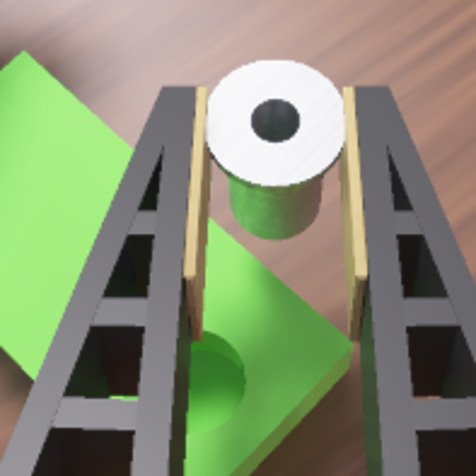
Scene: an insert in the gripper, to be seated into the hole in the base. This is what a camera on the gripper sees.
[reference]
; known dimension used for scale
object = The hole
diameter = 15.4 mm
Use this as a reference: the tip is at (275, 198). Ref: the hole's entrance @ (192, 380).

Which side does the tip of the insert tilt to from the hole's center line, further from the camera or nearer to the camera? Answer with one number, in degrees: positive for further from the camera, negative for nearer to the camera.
-2.2

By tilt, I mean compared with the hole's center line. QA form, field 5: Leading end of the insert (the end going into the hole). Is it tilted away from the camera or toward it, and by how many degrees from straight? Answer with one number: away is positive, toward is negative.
-2.2°

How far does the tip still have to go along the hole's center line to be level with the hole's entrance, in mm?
Unclear when looking along the axis: roughly 3 to 19 mm. A look from the side would help.
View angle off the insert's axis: 24.4 deg

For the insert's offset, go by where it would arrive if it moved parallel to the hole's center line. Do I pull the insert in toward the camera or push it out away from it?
Pull it in toward the camera, 20.9 mm.

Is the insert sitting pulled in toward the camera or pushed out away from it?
Pushed out away from the camera, 20.9 mm.
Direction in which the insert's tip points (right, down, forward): [0.00, 0.49, 0.87]
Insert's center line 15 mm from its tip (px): (275, 149)
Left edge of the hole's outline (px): (139, 391)
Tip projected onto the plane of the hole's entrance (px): (277, 222)
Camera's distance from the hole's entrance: 14.7 cm

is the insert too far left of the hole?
no

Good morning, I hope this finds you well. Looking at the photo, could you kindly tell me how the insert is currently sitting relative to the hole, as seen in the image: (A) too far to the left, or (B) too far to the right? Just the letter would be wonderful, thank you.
B

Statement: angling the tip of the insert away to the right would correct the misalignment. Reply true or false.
true

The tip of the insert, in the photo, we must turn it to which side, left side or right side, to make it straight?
right
